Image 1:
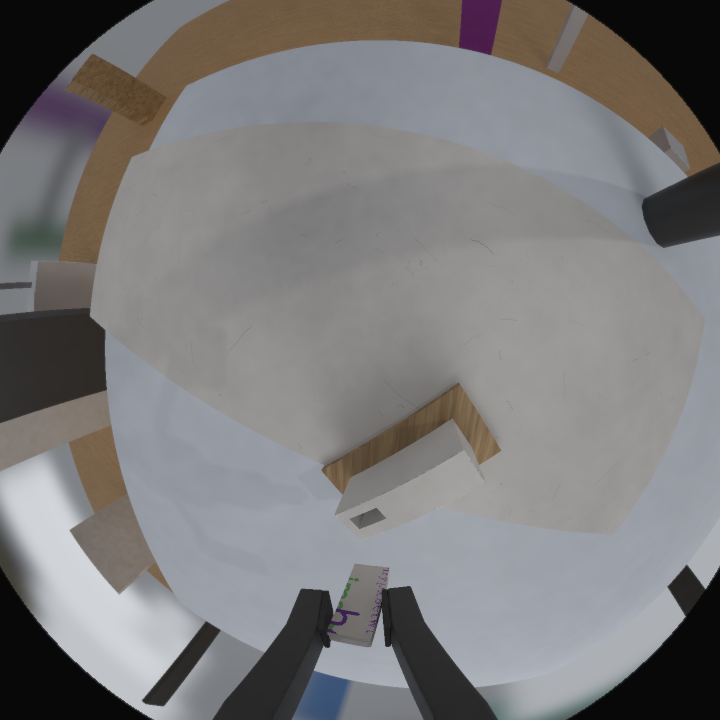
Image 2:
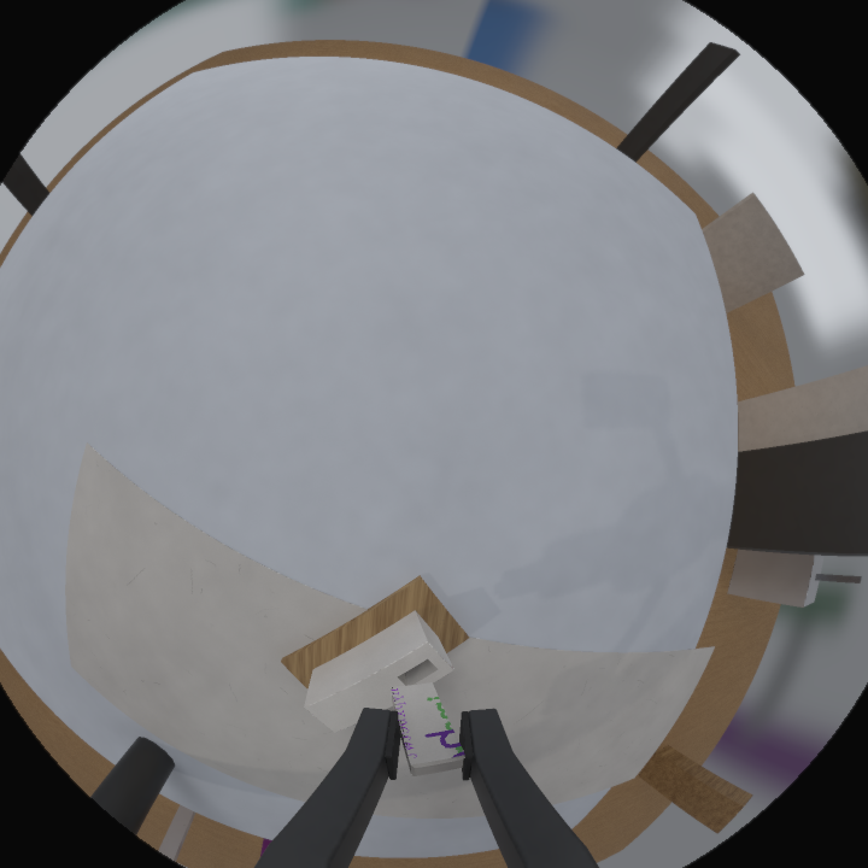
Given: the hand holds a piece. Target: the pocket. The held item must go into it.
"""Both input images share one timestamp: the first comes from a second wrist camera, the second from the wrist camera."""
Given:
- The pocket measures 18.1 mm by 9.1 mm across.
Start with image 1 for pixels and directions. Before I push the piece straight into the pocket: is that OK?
Not yet. Swing the piece's rear end 3° to the right and 3° further from the camera, pivoting on its tip. Twist it 33° anticlockwise, as seen from its rear end. Move the piece 8.4 mm to the left and 9.3 mm nearer to the camera. Then slide it straight in.
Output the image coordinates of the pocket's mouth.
[367, 518]
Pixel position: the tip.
[372, 568]
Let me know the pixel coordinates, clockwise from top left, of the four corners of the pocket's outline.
[349, 518], [376, 507], [386, 518], [359, 529]
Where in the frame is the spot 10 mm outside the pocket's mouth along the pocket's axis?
[364, 531]
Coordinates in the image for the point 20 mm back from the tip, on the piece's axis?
[362, 600]
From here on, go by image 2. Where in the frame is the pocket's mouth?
[417, 673]
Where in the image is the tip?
[411, 689]
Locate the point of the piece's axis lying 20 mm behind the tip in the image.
[422, 723]
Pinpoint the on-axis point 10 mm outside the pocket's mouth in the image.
[421, 685]
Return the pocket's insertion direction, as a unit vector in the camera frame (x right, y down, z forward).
[-0.21, 0.14, 0.97]
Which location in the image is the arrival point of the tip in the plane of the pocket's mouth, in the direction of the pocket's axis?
[403, 657]
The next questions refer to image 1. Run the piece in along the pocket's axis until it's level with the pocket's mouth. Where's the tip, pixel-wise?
[380, 532]
